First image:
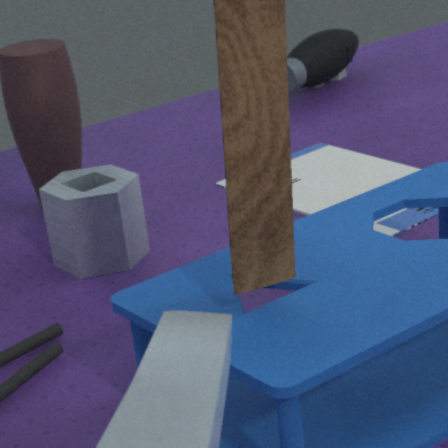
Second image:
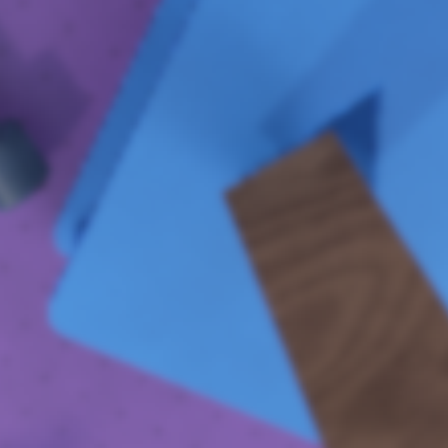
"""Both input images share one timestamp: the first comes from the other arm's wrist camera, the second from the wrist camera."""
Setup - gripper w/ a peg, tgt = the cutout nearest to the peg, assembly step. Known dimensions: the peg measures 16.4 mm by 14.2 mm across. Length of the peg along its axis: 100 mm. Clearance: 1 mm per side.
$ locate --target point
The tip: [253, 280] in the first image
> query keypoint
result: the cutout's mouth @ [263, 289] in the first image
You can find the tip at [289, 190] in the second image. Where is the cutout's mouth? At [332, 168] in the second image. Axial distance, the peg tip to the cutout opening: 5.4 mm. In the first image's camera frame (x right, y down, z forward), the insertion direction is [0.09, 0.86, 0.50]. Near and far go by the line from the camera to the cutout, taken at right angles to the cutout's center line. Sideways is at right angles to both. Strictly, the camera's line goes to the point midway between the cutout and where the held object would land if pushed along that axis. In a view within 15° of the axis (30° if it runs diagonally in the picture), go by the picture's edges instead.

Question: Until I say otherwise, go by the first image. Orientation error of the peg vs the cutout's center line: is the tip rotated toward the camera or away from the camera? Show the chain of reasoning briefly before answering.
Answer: If it were straight, the peg would be seen about 65° from end-on
It's seen about 68° from end-on
Its rear end leans 68 - 65 = 3° away from the camera, so its tip points toward the camera
Answer: Toward

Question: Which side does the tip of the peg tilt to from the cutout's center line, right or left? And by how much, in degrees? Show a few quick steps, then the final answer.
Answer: Tip at [253, 280]
50 mm back along its center line: [240, 54]
If it were straight, that would be at [230, 58]
The difference has a component of 11.0 px right
At about 4.89 px/mm, that's 11.0 / 4.89 = 2.2 mm
Its rear end leans asin(2.2 / 50) = 3° that way, so its tip points left
Answer: 3° left

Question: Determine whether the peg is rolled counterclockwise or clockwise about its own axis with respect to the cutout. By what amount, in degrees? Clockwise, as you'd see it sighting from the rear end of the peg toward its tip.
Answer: 6° clockwise

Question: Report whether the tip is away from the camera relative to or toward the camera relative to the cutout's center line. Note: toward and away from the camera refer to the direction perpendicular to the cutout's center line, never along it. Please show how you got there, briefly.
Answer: The first image: tip at [253, 280], cutout at [263, 289]
The second image: tip at [289, 190], cutout at [332, 168]
Let g be the gap along the axis, d the offset away from the first image's camera, and s the offset to the right in the first image
s ≈ -2.0 mm
In the first image it looks 2.2 mm out along the axis: 0.9 g + 0.43 d = 2.2
In the second image it looks -6.2 mm across the axis (right is positive): 1.0 d = -6.2
Solving: g = 5.4 mm, d = -6.2 mm
Answer: Toward
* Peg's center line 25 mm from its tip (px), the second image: [327, 264]
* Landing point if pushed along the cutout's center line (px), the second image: [284, 176]
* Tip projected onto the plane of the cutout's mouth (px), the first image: [256, 301]

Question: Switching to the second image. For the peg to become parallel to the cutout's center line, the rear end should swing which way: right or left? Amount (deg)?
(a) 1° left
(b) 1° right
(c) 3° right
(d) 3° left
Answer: d

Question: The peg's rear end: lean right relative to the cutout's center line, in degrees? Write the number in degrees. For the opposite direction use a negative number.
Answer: 3
